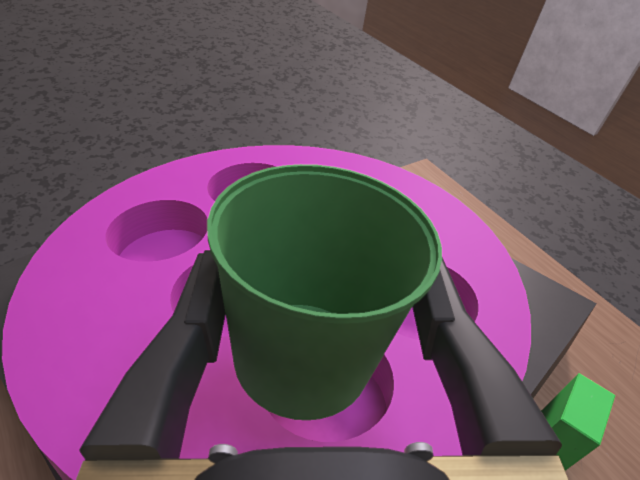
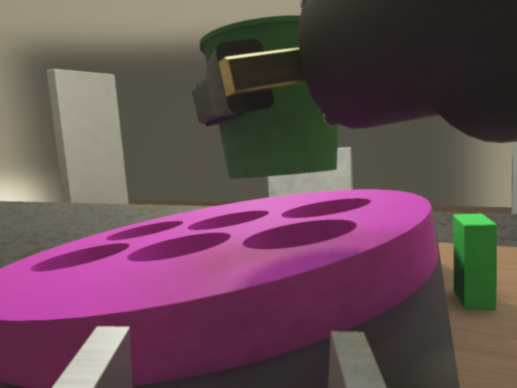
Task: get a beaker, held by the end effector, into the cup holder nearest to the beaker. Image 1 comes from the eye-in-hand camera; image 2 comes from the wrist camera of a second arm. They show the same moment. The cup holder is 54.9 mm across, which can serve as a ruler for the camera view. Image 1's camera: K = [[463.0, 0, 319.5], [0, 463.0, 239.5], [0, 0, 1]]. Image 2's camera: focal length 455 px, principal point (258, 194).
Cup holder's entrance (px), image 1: (326, 376)
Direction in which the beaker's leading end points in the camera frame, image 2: [0.08, 0.99, 0.07]

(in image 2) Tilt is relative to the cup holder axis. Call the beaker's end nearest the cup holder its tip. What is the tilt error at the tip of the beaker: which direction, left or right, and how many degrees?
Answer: Left, 5°
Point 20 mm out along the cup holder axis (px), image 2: (291, 191)
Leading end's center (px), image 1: (302, 356)
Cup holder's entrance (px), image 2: (298, 233)
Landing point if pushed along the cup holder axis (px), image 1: (301, 403)
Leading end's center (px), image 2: (282, 173)
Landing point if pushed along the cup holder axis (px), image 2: (294, 240)
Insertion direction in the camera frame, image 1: [-0.04, 0.77, 0.64]
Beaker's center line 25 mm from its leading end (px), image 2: (277, 115)
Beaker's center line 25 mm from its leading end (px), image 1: (311, 308)

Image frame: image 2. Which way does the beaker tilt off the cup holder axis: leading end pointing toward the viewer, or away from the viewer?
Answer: Toward

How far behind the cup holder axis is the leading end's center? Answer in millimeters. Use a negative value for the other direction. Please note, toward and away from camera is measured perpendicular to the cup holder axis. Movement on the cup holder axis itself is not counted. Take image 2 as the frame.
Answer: -16

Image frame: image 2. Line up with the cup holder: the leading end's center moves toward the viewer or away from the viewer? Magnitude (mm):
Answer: 16 mm away
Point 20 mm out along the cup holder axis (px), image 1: (328, 345)
